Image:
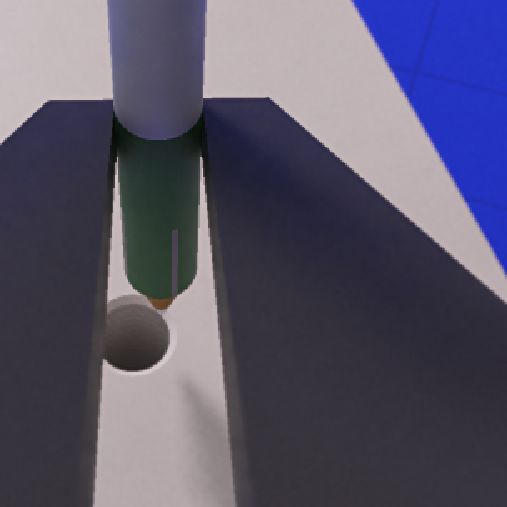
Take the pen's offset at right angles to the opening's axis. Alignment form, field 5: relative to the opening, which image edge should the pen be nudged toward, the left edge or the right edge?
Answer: Left edge
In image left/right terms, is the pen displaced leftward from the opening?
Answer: No
